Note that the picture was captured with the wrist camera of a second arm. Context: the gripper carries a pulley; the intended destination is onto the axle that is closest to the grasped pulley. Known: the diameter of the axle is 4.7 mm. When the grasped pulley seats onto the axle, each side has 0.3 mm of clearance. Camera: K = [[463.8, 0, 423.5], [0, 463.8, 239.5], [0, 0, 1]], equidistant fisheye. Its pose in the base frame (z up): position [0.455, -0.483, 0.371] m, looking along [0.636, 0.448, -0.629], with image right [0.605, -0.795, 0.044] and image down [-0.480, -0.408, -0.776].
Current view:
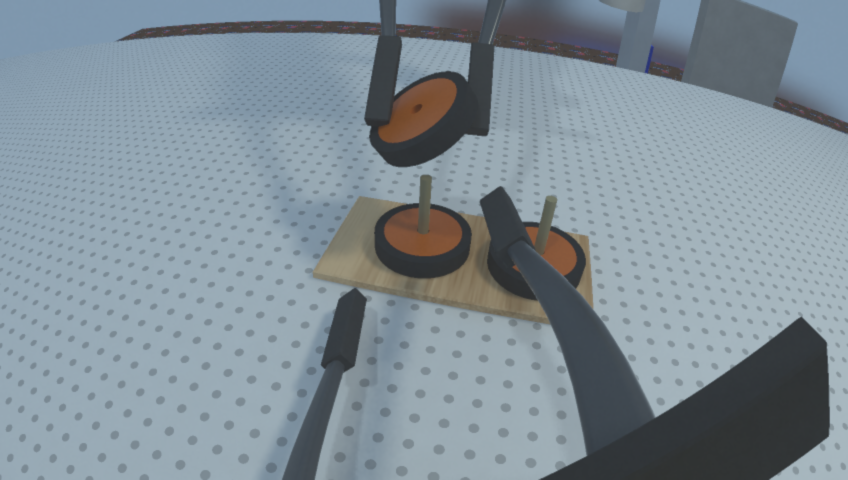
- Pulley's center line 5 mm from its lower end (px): [422, 116]
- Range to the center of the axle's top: 18.2 cm
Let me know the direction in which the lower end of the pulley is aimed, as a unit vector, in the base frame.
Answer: [0.47, -0.34, -0.81]
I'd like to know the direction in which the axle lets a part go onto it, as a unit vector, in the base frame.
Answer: [0.00, 0.00, -1.00]
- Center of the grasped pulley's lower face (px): [429, 126]
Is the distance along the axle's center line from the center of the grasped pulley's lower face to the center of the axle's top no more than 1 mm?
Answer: No
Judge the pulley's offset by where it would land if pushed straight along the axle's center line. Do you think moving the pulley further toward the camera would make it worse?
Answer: No
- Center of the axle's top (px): [426, 177]
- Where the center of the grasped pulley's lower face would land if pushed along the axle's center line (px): [426, 175]
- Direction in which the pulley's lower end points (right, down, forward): [0.52, 0.55, 0.65]
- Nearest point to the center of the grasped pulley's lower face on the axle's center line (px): [428, 127]
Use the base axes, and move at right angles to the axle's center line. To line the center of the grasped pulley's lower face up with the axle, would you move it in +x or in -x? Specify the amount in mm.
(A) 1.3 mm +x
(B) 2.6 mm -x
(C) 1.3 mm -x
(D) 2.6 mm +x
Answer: C
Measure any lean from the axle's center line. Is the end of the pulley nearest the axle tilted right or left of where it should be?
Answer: right
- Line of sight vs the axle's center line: 59°
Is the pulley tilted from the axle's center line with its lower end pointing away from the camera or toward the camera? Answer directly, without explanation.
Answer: Away
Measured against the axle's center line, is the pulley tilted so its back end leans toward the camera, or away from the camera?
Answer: Toward
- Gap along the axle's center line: 21.4 mm
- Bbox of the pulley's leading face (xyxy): [383, 88, 479, 168]
